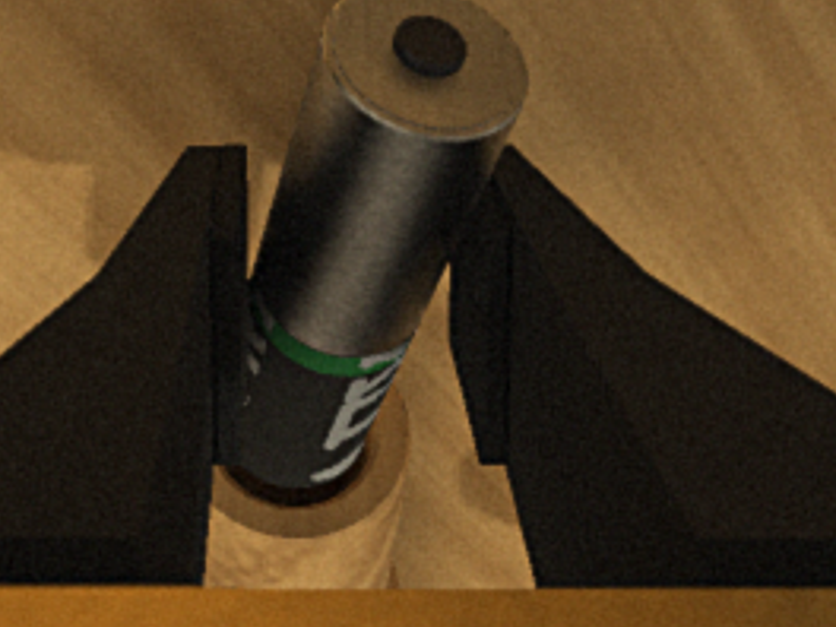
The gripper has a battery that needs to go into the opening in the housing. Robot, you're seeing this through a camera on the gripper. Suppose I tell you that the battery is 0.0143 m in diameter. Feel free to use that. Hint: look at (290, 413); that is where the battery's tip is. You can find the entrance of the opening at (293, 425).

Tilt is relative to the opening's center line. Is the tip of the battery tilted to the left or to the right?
The tip is tilted to the left.
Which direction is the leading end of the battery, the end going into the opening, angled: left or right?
left
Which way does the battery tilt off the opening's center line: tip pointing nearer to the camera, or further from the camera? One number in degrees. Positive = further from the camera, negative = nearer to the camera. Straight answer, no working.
5
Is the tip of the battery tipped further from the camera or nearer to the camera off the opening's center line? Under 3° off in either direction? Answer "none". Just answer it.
Further
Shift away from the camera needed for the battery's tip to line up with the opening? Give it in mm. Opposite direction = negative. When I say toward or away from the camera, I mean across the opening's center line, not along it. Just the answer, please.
3.3
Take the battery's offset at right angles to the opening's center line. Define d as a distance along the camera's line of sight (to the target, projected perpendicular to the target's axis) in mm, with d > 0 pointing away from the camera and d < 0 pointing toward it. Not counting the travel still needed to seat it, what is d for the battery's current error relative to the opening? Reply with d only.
-3.3
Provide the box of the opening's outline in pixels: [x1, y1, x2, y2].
[214, 357, 372, 501]
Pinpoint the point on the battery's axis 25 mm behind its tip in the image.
(347, 261)
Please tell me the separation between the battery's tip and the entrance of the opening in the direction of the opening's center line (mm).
7.2
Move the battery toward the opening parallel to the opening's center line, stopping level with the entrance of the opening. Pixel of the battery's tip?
(286, 456)
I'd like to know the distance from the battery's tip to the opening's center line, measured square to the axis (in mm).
3.3
